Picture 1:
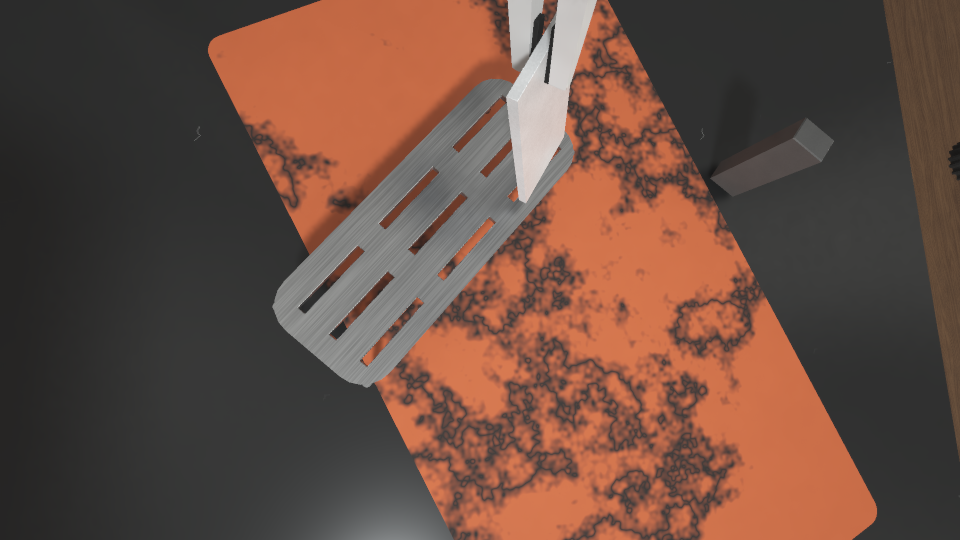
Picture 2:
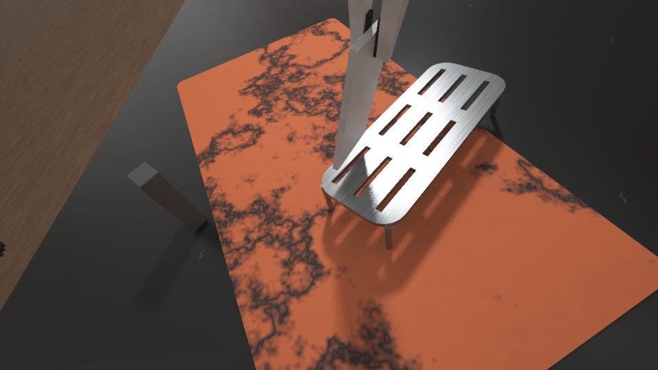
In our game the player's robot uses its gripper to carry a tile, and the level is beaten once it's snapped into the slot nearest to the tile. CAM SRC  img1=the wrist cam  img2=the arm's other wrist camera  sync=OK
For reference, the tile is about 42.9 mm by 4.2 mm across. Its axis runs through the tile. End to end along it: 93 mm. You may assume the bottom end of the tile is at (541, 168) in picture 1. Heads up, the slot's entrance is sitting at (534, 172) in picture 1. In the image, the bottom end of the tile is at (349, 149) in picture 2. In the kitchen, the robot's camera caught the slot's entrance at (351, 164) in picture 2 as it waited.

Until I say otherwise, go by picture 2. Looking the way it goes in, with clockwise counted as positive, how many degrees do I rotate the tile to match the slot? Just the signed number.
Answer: +11
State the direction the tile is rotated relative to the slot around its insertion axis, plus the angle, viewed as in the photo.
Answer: counterclockwise, 11°
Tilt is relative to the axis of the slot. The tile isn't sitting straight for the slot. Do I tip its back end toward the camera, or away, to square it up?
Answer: Away
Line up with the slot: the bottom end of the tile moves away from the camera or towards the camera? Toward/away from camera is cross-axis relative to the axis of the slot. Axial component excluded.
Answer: Towards
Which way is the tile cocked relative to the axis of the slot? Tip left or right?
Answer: Left
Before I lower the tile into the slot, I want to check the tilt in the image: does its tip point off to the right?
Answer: No
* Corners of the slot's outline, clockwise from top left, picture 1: (555, 143), (561, 148), (513, 201), (507, 196)
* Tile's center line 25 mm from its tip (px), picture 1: (542, 146)
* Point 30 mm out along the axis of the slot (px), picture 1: (550, 152)
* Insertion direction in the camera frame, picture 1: [-0.15, 0.10, 0.98]
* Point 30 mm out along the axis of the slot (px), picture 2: (346, 136)
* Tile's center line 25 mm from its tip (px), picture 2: (354, 126)
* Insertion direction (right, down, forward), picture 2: [0.17, 0.58, 0.80]
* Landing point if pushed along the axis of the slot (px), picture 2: (351, 161)
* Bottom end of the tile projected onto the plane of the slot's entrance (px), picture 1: (535, 176)
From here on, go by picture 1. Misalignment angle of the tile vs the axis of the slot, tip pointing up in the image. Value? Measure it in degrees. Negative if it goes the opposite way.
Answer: -5
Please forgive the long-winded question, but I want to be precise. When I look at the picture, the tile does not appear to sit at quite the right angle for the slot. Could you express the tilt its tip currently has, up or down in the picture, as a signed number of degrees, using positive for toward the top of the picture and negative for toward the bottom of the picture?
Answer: -5°
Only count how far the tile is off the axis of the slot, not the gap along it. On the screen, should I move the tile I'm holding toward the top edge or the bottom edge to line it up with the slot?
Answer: top
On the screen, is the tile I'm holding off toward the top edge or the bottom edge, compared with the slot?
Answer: bottom
